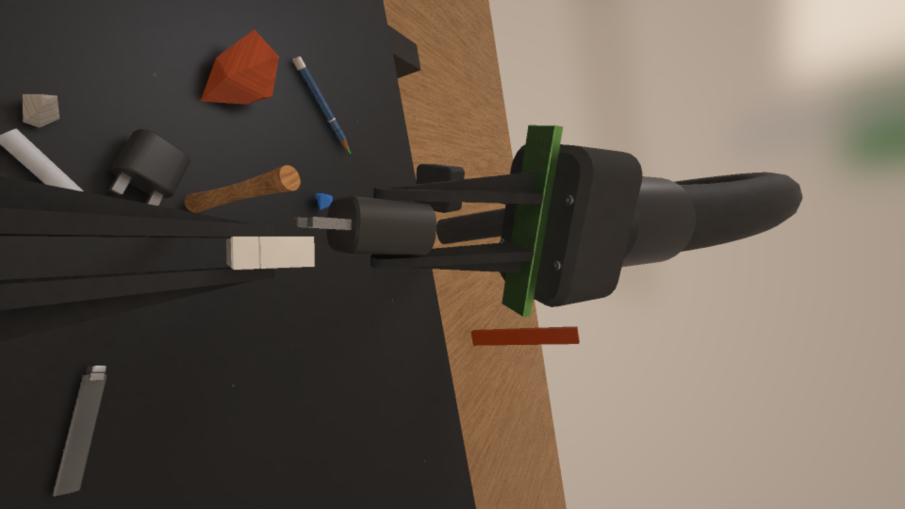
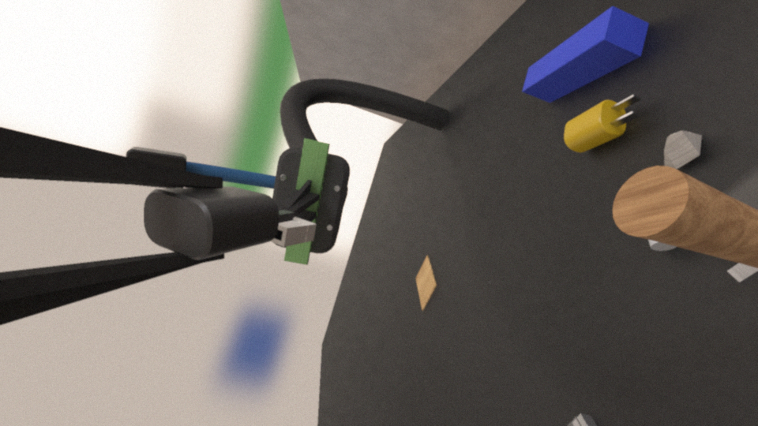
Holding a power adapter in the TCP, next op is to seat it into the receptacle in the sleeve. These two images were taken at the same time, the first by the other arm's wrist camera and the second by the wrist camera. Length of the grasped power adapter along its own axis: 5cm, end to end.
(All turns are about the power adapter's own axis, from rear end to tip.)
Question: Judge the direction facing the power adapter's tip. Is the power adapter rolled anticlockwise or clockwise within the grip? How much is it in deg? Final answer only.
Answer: Anticlockwise, 12 degrees
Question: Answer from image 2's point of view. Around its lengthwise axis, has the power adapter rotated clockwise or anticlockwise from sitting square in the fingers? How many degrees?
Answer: Clockwise, 12 degrees
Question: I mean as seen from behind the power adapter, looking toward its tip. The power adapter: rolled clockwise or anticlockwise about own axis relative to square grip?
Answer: Clockwise
